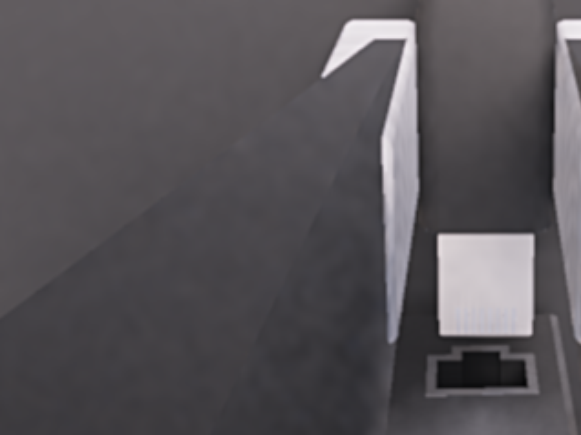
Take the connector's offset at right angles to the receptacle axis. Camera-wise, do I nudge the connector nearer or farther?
nearer
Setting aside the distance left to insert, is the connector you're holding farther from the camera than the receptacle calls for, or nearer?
Farther
